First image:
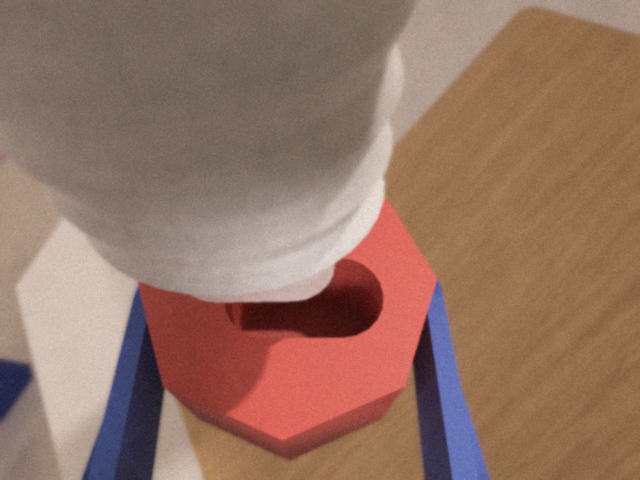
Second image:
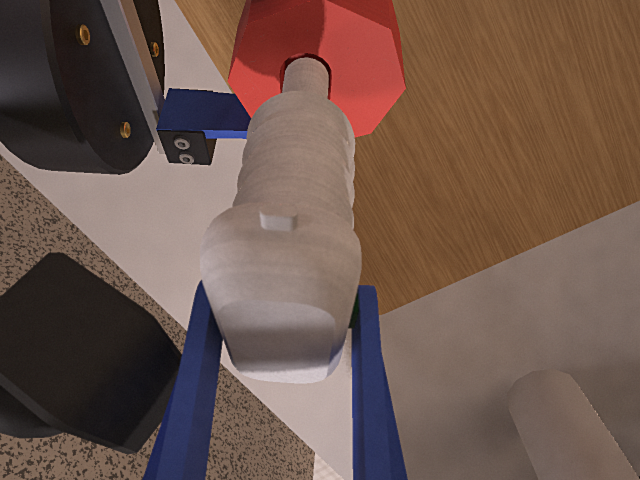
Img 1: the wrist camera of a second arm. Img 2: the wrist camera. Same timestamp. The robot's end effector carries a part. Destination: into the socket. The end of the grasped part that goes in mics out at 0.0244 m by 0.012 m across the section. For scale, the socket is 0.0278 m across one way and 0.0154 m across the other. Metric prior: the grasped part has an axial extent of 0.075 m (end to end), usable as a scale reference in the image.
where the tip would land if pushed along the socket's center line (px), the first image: (262, 293)
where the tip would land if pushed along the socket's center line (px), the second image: (307, 73)
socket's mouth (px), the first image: (303, 295)
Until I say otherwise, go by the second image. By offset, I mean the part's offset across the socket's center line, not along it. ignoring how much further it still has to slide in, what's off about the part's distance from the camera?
it's too close
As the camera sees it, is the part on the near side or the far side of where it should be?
the near side
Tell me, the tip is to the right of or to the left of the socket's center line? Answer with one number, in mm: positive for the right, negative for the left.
0.3
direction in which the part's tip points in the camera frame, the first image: [0.04, 0.49, 0.87]
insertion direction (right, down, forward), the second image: [0.03, -0.86, 0.51]
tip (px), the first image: (257, 268)
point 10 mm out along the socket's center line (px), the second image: (304, 116)
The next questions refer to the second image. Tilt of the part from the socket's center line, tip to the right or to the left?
right
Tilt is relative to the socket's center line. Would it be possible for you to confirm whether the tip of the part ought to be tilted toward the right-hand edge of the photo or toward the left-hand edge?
It ought to be tilted toward the left-hand edge.
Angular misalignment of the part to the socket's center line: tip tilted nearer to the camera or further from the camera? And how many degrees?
2.5° further
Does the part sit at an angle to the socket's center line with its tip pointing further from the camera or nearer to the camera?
further
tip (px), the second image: (306, 94)
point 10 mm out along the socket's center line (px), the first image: (303, 268)
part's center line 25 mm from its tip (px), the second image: (299, 159)
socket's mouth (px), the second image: (305, 92)
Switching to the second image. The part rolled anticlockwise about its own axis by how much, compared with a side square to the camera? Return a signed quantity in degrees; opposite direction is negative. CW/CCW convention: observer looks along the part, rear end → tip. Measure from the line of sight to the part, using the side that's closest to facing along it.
4.0
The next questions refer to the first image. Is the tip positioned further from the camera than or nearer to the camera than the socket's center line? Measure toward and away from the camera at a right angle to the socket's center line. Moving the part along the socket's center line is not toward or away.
further
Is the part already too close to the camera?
No
